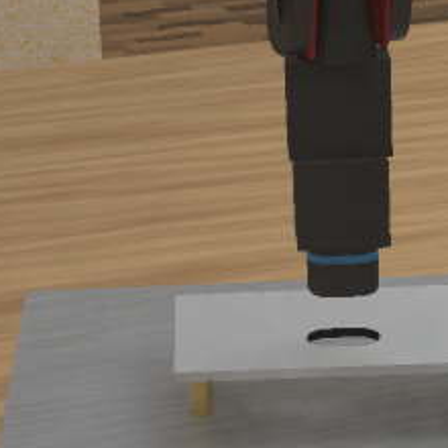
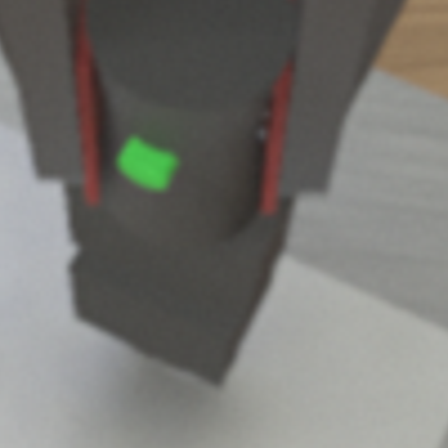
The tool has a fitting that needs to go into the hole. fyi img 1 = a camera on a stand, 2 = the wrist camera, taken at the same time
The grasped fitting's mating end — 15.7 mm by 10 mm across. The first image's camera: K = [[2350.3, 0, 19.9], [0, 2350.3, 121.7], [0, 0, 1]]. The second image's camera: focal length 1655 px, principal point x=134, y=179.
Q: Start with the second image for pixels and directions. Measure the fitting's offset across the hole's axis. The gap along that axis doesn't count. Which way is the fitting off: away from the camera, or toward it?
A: toward
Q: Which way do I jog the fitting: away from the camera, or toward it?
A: away
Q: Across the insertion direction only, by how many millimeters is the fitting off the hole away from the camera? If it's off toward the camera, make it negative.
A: -2 mm
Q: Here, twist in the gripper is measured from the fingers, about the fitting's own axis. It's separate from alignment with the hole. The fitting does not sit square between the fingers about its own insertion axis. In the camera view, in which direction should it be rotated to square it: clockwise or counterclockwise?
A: Counterclockwise
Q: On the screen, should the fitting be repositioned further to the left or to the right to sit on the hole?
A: It should be repositioned further to the right.
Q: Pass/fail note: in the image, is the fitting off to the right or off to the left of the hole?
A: Off to the left
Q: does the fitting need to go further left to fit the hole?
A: no
